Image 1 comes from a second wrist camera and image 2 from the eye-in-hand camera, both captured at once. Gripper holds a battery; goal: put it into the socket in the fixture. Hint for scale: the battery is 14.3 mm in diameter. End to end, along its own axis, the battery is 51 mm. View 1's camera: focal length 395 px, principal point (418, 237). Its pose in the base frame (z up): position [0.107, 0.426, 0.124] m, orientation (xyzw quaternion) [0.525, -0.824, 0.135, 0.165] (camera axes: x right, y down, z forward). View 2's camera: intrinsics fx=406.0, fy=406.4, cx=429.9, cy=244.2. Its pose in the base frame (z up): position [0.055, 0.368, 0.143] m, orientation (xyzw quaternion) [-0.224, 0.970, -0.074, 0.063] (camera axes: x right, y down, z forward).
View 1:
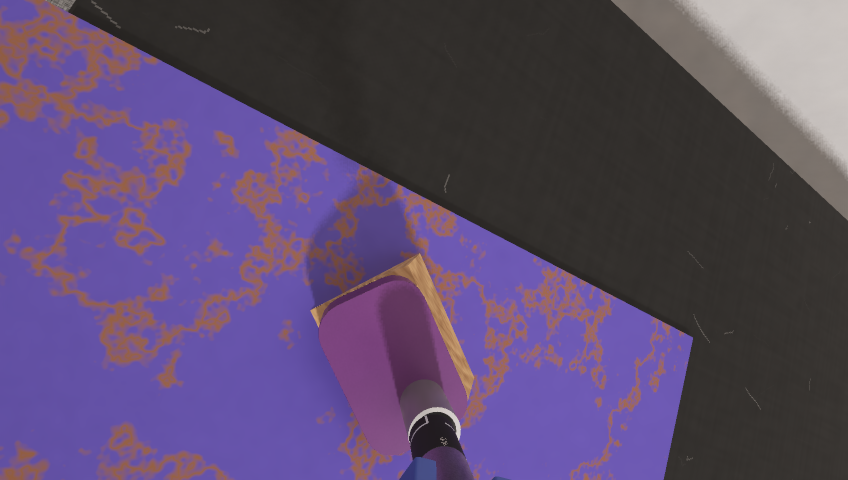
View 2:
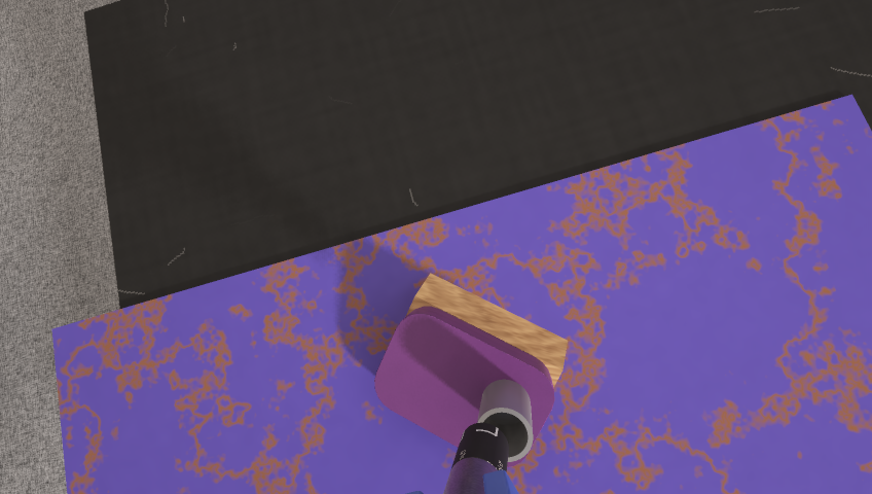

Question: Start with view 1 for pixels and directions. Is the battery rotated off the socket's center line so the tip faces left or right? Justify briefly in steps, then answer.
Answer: Tip at (431, 436)
10 mm back along its center line: (437, 455)
If it were straight, that would be at (439, 455)
The difference has a component of 1.3 px left
At about 3.57 px/mm, that's 1.3 / 3.57 = 0.4 mm
Its rear end leans asin(0.4 / 10) = 2° that way, so its tip points right
Answer: Right
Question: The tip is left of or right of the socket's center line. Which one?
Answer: Left
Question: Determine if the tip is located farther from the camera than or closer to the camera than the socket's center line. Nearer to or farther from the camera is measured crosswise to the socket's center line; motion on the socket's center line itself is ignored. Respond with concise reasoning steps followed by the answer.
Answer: View 1: tip at (431, 436), socket at (434, 433)
View 2: tip at (484, 444), socket at (503, 434)
Let g be the gap along the axis, d the offset away from view 1's camera, and s the offset to the right in view 1
s ≈ -1.2 mm
In view 1 it looks 0.4 mm out along the axis: 0.54 g + 0.84 d + 0.01 s = 0.4
In view 2 it looks -5.5 mm across the axis (right is positive): 0.9 d + 0.44 s = -5.5
Solving: g = 9.4 mm, d = -5.5 mm
Answer: Closer
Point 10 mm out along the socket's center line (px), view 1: (441, 451)
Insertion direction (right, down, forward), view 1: [-0.17, -0.07, 0.98]
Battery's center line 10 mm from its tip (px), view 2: (480, 465)
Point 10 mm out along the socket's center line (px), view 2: (502, 453)
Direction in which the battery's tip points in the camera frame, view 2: [0.25, -0.10, 0.96]
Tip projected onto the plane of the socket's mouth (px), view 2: (486, 428)
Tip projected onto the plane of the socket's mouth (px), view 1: (426, 420)
